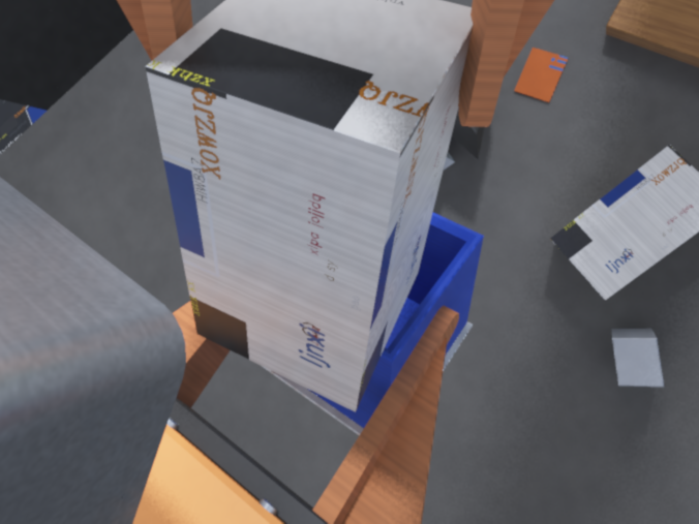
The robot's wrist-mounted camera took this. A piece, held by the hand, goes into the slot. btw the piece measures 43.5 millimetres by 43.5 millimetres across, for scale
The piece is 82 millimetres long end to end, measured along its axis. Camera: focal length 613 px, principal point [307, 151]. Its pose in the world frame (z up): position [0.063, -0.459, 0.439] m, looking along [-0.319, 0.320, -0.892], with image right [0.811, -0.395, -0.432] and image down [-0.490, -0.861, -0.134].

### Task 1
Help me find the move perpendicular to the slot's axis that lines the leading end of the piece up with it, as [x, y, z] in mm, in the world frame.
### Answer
[13.8, 10.5, -17.8]

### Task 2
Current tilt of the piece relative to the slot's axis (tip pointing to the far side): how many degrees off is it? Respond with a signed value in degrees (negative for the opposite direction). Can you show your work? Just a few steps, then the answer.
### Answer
If it were straight, the piece would be seen about 36° from end-on
It's seen about 33° from end-on
Its rear end leans 36 - 33 = 3° to the near side, so its tip points to the far side
Answer: 3

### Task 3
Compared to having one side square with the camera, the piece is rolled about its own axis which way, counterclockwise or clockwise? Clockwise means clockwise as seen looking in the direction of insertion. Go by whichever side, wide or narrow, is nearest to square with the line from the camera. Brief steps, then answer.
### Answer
Across its tip, its midline runs from [241, 271] to [389, 336]
Square to the camera, that would run from [230, 298] to [394, 306]
So it's rolled about 24° clockwise
Answer: clockwise

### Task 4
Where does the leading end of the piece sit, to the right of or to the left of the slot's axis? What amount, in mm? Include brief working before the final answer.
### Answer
Tip at [312, 302], slot at [363, 250]
Gap along the axis ≈ 3.3 mm
Pushed straight in, it lands at [313, 310]
Its miss has a component of 51.8 px left
Scale that way ≈ 3.58 px/mm
Offset = 51.8 / 3.58 = 14.5 mm
Answer: left, 14.5 mm

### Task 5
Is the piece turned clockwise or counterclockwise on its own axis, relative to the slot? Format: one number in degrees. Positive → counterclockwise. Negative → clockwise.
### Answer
11

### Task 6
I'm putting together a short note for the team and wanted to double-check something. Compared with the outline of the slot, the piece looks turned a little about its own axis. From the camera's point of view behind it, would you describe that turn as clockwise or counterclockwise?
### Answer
Counterclockwise

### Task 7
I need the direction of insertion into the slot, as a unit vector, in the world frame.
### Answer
[-0.54, -0.48, -0.70]

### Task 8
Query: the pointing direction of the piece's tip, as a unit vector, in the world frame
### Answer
[-0.59, -0.40, -0.70]

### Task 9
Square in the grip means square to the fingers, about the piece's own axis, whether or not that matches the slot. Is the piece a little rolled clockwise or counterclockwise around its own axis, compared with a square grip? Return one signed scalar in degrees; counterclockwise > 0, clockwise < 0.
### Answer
-24

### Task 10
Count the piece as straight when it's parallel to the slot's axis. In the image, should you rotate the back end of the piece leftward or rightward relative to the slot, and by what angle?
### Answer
Leftward, 4°

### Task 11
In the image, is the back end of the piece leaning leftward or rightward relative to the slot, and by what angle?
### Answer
Rightward, 4°

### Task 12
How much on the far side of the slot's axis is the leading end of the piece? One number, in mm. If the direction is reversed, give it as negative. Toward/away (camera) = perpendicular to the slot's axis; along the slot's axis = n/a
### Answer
-20.2

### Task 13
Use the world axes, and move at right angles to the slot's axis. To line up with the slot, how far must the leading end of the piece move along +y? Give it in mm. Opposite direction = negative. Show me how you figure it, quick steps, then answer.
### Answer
Move right ≈ 14.5 mm, along [0.84, -0.38, -0.39]
Move to the far side ≈ 20.2 mm, along [0.08, 0.79, -0.60]
y: 14.5 × -0.38 + 20.2 × 0.79 = 10.4 mm
Answer: 10.4
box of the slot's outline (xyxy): [256, 179, 467, 344]
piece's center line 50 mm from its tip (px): [319, 168]
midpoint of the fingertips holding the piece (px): [326, 116]
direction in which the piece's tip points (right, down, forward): [-0.02, 0.73, 0.68]
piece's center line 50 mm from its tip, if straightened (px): [301, 159]
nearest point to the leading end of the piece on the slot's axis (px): [363, 243]
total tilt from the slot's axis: 5°
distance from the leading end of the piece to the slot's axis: 24.9 mm
